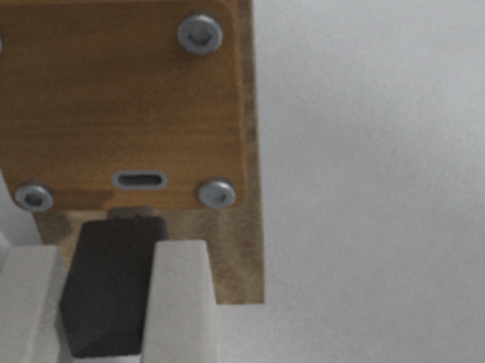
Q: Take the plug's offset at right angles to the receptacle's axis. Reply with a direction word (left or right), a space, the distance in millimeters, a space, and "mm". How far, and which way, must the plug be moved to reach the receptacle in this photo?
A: right 0.6 mm

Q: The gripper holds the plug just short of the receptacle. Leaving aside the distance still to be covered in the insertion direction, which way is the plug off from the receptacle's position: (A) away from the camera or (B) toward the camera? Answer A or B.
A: B

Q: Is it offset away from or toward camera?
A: Toward

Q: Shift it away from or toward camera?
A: Away

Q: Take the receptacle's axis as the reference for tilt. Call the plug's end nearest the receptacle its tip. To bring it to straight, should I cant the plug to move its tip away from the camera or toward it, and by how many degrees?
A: Tip toward the camera, 12°
